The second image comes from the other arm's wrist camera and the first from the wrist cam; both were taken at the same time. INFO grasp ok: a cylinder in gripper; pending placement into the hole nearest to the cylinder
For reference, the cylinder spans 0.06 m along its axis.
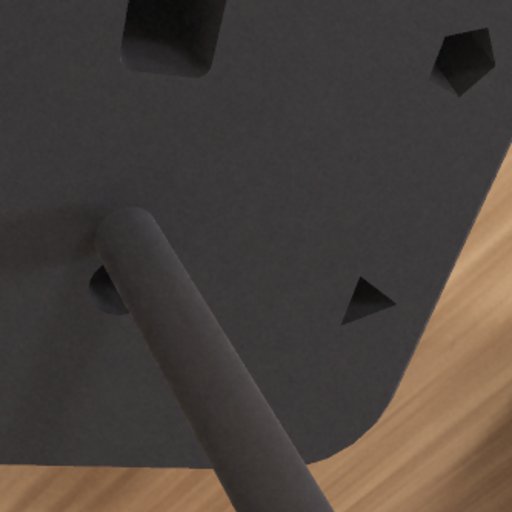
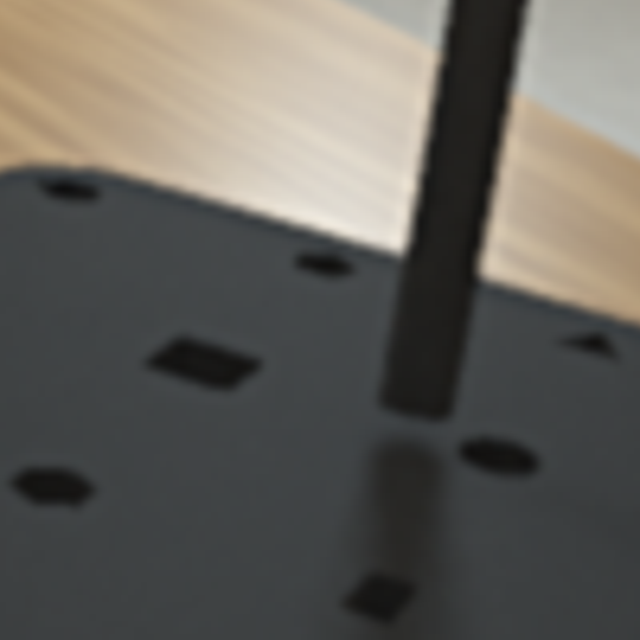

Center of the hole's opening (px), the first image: (121, 287)
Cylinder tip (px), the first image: (126, 236)
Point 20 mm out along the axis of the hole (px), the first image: (153, 417)
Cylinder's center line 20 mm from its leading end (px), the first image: (198, 363)
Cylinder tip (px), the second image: (414, 408)
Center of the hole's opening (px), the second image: (499, 456)
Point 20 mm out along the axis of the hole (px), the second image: (546, 223)
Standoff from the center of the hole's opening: 2.4 mm
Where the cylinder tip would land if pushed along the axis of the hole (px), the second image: (409, 435)
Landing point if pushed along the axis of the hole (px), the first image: (122, 223)
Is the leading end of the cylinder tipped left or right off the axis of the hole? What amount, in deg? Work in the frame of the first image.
9 degrees left
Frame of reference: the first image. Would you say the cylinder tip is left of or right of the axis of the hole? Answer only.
Right
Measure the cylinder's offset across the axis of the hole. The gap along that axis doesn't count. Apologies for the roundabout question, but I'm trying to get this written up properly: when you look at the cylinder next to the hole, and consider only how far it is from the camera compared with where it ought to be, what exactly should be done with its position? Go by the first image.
Move it farther from the camera
